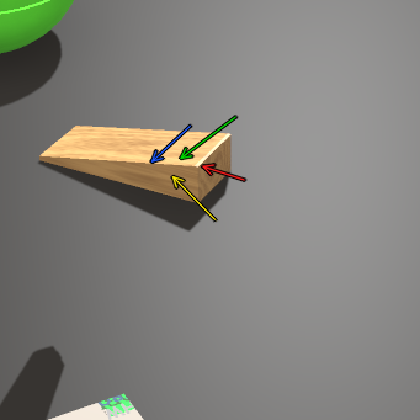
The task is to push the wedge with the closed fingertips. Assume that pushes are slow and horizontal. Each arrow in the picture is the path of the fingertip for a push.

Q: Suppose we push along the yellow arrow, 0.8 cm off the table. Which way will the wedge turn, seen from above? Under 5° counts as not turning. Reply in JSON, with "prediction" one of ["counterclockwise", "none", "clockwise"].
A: {"prediction": "counterclockwise"}
